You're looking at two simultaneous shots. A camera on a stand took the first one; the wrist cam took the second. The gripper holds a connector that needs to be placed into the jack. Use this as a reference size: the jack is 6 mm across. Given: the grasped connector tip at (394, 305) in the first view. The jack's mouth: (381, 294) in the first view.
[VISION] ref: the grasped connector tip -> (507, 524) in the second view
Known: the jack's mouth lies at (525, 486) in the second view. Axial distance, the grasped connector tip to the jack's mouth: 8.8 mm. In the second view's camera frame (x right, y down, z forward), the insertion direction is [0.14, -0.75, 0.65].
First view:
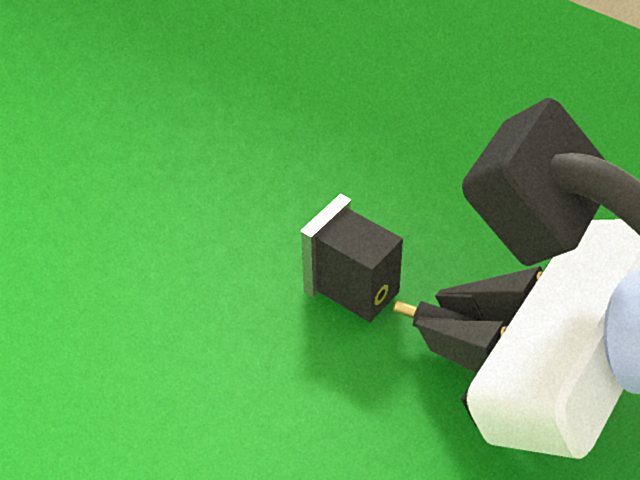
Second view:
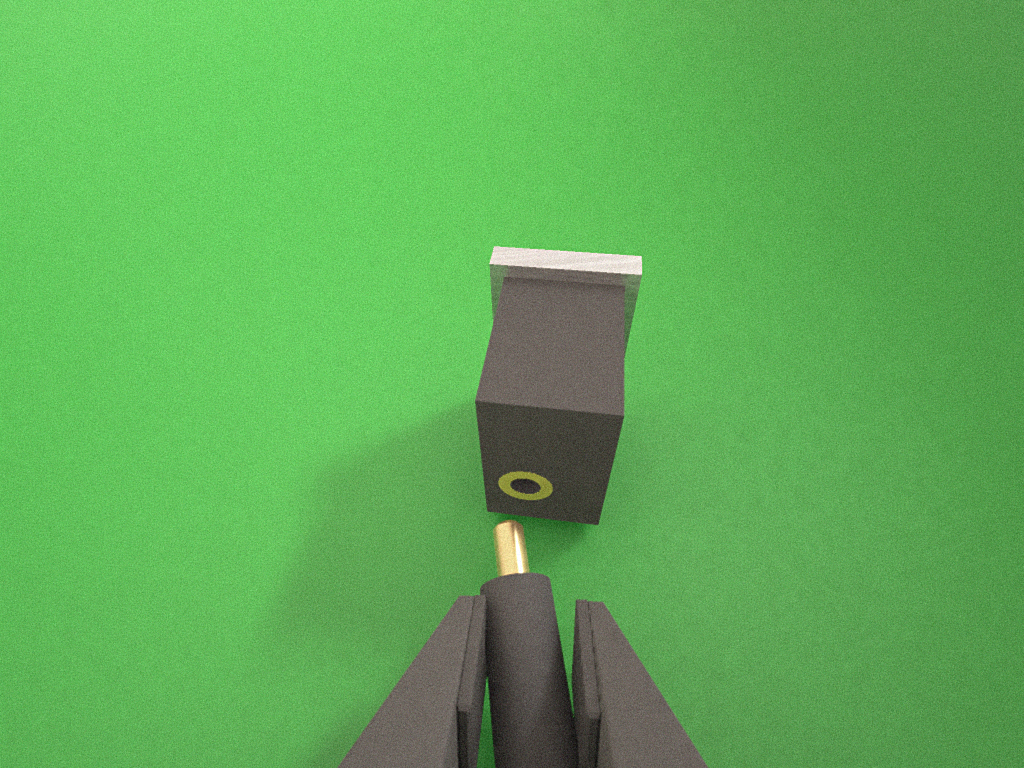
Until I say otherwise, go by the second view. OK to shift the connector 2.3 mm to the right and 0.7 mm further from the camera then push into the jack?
Not yet. Swing the connector's back end 15° to the left, pivoting on its tip. Then make that move, and guide it straight in.
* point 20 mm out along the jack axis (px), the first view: (417, 315)
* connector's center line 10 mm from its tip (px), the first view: (415, 312)
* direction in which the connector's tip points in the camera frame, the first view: [-0.92, -0.30, 0.26]
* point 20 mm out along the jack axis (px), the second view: (511, 590)
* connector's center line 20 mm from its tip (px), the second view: (522, 643)
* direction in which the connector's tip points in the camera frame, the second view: [-0.12, -0.76, 0.63]
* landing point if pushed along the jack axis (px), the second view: (514, 482)
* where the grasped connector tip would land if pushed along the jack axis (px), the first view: (378, 296)

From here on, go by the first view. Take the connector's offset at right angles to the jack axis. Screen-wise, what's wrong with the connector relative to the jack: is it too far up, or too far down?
It's too far down on the screen.

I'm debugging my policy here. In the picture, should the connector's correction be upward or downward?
Upward
